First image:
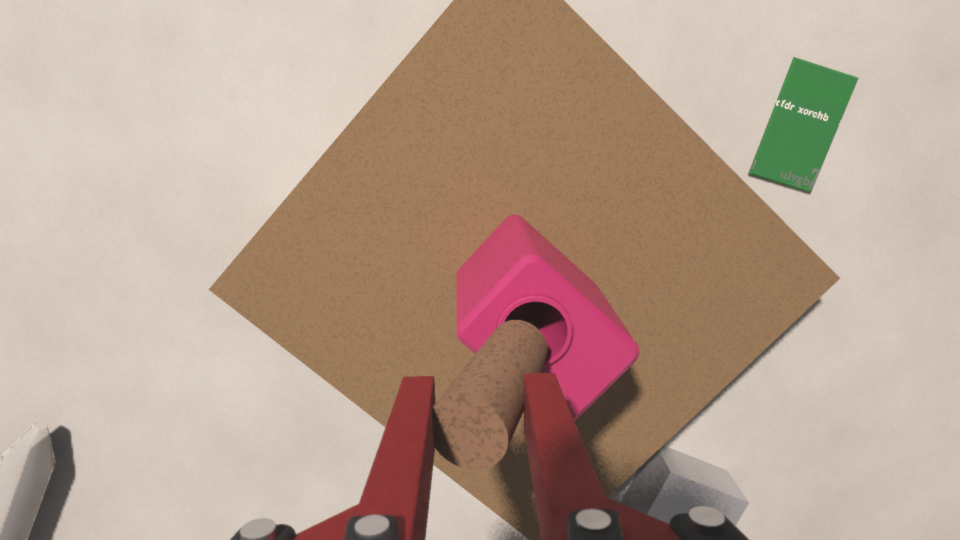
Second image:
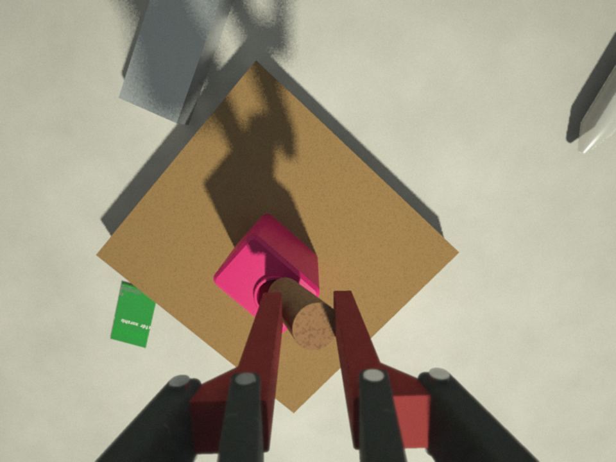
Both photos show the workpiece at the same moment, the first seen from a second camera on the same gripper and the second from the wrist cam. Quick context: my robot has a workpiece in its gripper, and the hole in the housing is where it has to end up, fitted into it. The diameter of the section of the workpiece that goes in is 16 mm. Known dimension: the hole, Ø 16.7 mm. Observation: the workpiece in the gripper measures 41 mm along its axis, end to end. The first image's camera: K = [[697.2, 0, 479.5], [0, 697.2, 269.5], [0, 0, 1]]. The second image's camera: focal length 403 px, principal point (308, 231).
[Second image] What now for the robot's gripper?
Tilt the workpiece's tail end 18 degrees left and 8 degrees away from the camera, pivoting on its leading end. Move the workpiece 3.6 mm left and 3.5 mm away from the camera. Then slide it straight in.
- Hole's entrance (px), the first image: (534, 332)
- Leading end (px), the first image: (518, 346)
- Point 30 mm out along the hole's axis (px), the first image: (549, 382)
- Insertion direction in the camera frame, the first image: [-0.03, -0.26, 0.96]
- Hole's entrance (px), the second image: (275, 297)
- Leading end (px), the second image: (284, 293)
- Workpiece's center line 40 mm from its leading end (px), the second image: (315, 325)
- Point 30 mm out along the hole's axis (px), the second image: (268, 327)
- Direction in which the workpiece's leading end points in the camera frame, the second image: [-0.32, -0.13, 0.94]
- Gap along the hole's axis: 2.6 mm
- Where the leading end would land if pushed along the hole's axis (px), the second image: (284, 291)
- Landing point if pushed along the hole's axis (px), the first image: (518, 342)
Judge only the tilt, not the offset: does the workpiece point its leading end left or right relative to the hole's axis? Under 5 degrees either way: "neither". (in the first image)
Right
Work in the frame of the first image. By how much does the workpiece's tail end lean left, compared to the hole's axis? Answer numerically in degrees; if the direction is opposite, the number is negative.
+20
